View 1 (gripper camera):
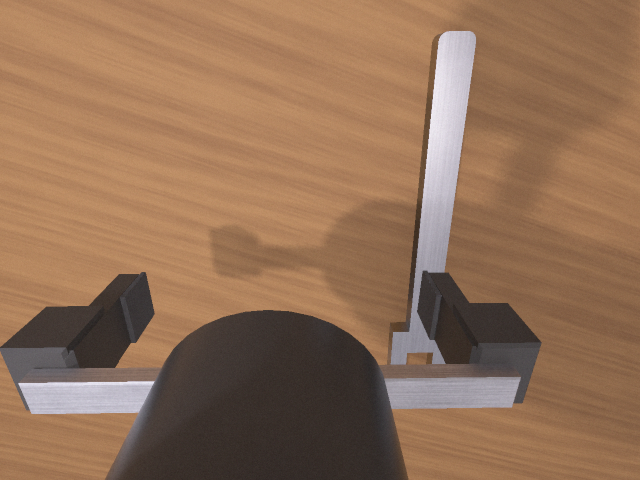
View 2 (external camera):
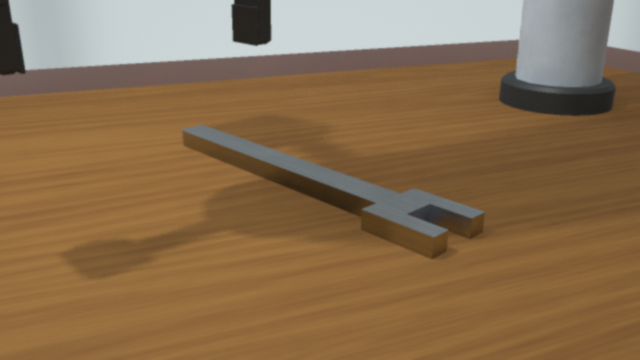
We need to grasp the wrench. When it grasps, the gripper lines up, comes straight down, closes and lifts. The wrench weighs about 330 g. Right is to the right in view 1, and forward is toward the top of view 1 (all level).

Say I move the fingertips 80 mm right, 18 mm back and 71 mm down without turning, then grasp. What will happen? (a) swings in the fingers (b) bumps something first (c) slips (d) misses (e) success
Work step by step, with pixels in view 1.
Open fingertips: [342, 252] and [519, 251]
Their height above the table: 6 mm
Way in: clear.
The fingers overlap it by 4 mm from their tips.
Width at the pads: 17 mm
Once gripped, the pads press on it head-on.
Weight: about 330 g
Center of mass: [429, 251], 0 mm horizontally from the middle of where it's gripped
The pads can hold that.
Answer: e

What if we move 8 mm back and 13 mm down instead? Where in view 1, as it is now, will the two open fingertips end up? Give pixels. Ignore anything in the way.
[166, 292] and [409, 290]

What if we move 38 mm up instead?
[99, 363] and [453, 359]

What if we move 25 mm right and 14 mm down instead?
[222, 274] and [467, 273]

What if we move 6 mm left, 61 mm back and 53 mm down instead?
[196, 333] and [373, 331]
